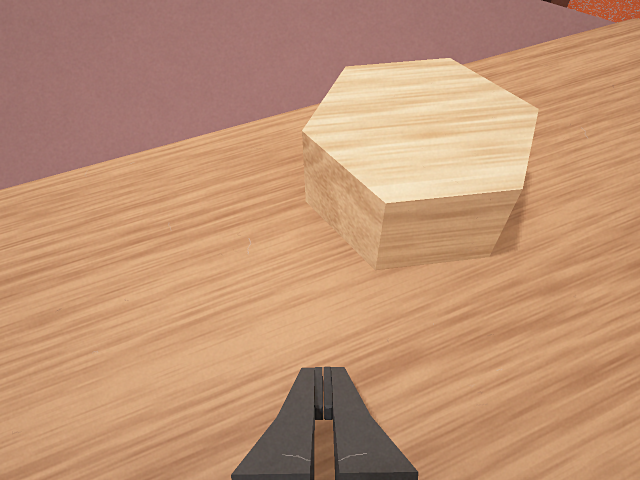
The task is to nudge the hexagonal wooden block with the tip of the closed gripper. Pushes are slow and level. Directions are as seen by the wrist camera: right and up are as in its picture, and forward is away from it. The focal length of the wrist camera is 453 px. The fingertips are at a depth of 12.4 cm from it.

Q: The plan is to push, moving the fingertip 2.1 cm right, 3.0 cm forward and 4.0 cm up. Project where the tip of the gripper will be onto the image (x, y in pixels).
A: (383, 228)

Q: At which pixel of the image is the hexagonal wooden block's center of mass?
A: (414, 158)

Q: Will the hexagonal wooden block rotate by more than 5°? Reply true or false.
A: false

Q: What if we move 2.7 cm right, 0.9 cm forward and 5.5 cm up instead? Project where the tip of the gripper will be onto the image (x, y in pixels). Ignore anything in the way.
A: (415, 175)

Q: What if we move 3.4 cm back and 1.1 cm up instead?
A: (324, 369)

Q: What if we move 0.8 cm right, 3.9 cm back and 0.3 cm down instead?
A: (369, 450)

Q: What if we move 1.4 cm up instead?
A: (323, 319)

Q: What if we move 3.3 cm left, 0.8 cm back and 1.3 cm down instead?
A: (194, 433)
